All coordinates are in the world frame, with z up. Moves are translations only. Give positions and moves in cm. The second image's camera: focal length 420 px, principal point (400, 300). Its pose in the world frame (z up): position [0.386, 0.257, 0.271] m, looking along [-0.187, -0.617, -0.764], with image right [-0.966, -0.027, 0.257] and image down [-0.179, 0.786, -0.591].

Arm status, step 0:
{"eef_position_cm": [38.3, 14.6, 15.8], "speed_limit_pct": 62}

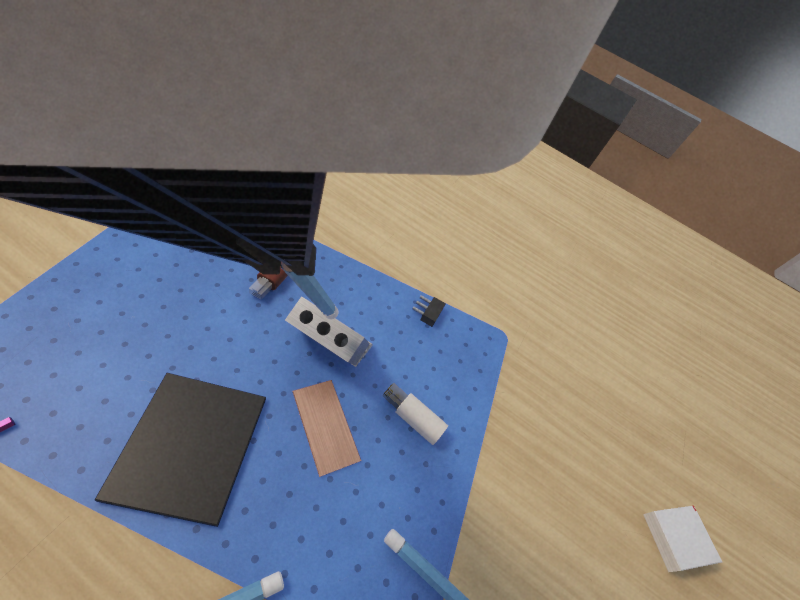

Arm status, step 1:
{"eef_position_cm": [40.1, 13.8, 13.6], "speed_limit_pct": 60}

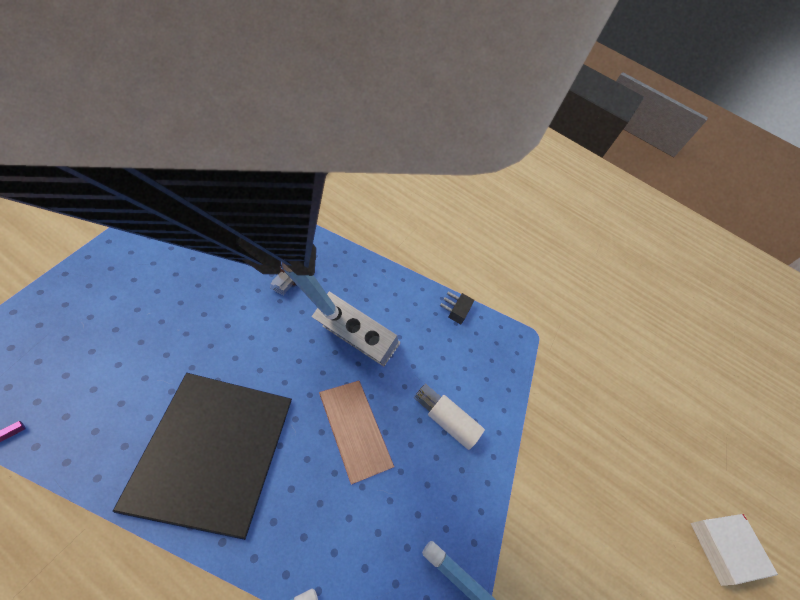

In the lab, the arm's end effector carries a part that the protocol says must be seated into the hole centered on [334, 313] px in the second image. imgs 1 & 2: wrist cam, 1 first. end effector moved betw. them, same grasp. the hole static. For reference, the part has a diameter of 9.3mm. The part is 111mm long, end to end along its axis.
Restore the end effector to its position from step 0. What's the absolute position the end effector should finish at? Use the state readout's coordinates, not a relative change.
[38.3, 14.6, 15.8]
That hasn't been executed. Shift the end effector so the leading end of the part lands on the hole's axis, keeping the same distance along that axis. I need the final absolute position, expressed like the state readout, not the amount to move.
[40.0, 13.7, 13.7]
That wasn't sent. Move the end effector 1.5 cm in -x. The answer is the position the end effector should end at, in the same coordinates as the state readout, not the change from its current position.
[38.6, 13.8, 13.6]
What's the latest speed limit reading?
60%
